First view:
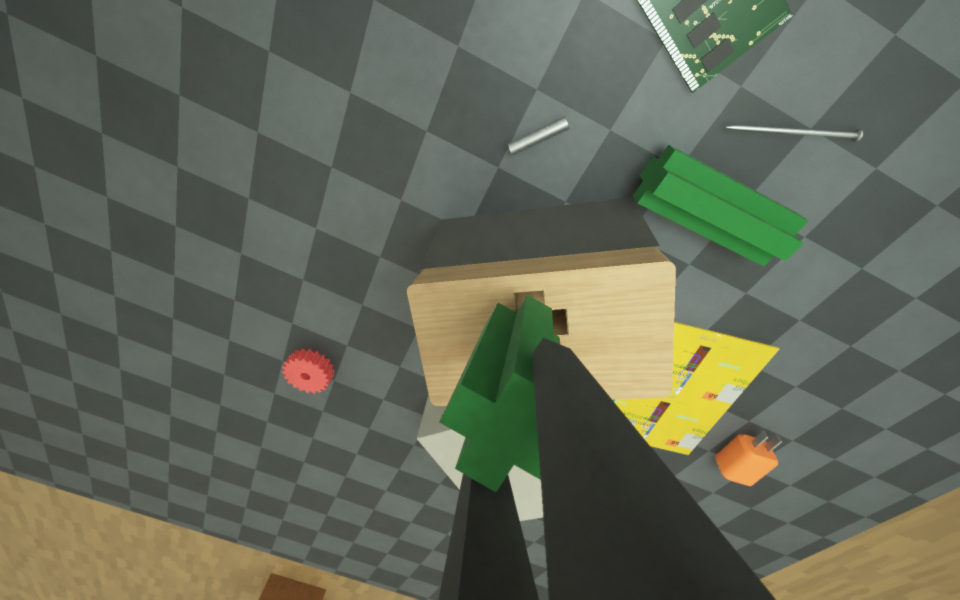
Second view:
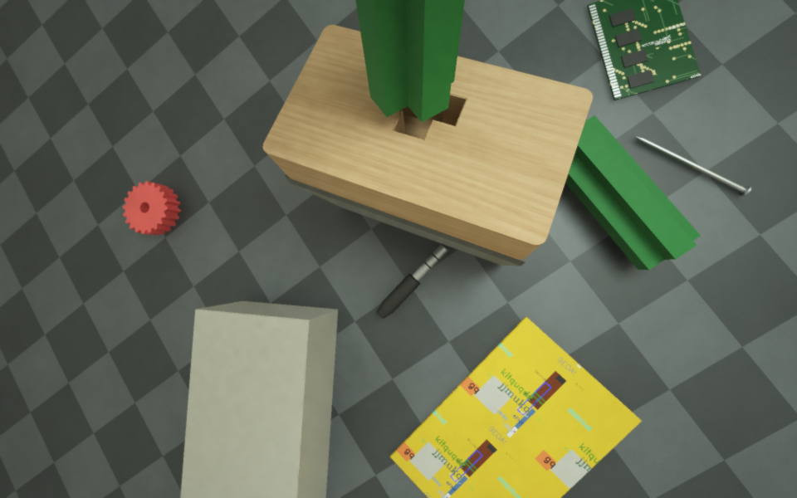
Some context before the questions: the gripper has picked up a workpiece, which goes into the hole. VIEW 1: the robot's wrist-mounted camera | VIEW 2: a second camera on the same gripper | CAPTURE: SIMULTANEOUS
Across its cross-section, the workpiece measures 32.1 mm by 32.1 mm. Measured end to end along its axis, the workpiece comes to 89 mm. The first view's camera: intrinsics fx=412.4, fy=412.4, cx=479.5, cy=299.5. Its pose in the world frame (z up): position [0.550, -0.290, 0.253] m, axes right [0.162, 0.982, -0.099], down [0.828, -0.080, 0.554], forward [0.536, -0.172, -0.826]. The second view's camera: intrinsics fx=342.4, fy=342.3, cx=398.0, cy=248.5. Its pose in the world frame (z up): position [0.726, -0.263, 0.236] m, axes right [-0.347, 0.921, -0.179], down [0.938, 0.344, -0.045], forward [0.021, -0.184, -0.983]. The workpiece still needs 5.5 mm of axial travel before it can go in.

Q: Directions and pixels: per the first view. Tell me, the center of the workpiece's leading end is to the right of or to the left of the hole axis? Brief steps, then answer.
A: Leading end at (522, 330), hole at (531, 324)
Gap along the axis ≈ 5.5 mm
Pushed straight in, it lands at (522, 325)
Its miss has a component of 9.2 px left
Scale that way ≈ 2.13 px/mm
Offset = 9.2 / 2.13 = 4.3 mm
Answer: left
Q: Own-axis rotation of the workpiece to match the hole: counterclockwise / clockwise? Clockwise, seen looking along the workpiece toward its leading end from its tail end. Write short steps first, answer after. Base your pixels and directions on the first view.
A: Across its leading end, its midline runs from (491, 313) to (552, 347)
Matched to the hole, that would run from (487, 333) to (557, 328)
So it's rolled about 35° clockwise
Answer: counterclockwise
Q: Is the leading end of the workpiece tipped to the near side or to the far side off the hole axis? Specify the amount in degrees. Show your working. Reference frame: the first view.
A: If it were straight, the workpiece would be seen about 26° from end-on
It's seen about 18° from end-on
Its tail end leans 26 - 18 = 8° to the near side, so its leading end points to the far side
Answer: far side, 8 deg
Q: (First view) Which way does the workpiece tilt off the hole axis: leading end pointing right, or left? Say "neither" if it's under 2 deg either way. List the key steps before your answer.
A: Leading end at (522, 330)
50 mm back along its center line: (514, 374)
If it were straight, that would be at (516, 393)
The difference has a component of 3.0 px left
At about 2.9 px/mm, that's 3.0 / 2.9 = 1.0 mm
Its tail end leans asin(1.0 / 50) = 1° that way, so its leading end points right
Answer: neither
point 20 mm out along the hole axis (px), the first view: (530, 344)
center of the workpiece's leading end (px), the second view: (412, 89)
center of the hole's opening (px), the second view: (423, 101)
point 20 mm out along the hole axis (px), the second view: (421, 64)
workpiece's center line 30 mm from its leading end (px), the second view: (411, 14)
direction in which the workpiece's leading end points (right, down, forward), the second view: [0.04, 0.37, 0.93]
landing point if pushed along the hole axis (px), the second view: (413, 98)
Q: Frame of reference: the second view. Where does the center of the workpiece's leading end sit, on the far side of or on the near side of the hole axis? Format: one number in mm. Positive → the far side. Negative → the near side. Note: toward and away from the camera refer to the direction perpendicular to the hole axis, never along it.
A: 1.7
